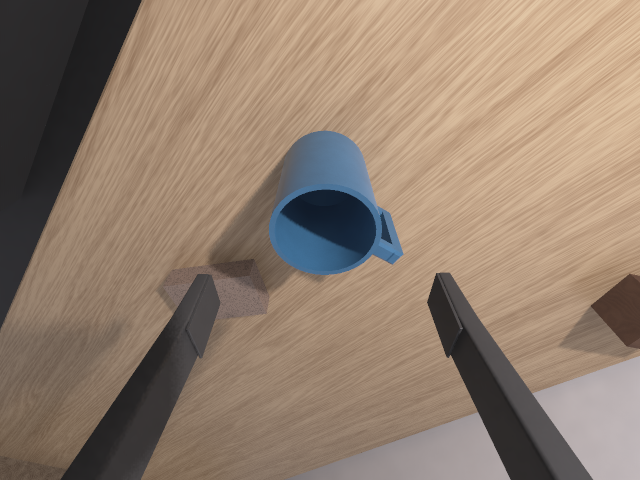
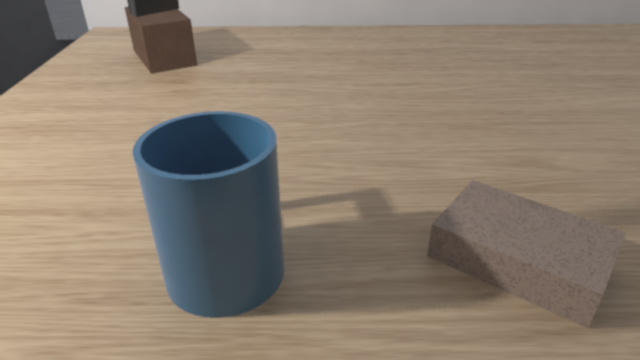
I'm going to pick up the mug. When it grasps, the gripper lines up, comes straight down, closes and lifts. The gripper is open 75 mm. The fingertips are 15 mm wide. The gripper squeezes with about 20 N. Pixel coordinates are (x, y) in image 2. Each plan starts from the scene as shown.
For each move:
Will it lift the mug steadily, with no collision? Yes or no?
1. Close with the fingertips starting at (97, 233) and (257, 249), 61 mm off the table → No
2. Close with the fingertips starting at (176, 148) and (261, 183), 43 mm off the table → No
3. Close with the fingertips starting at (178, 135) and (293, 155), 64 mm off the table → Yes
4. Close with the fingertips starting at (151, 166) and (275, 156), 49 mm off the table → Yes
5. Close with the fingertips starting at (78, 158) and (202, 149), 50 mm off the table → No
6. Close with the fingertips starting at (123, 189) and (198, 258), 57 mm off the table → No
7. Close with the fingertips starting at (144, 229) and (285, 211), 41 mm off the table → Yes
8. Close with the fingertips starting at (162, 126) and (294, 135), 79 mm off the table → No
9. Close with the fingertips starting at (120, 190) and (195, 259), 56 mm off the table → No
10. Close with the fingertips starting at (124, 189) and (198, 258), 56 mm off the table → No
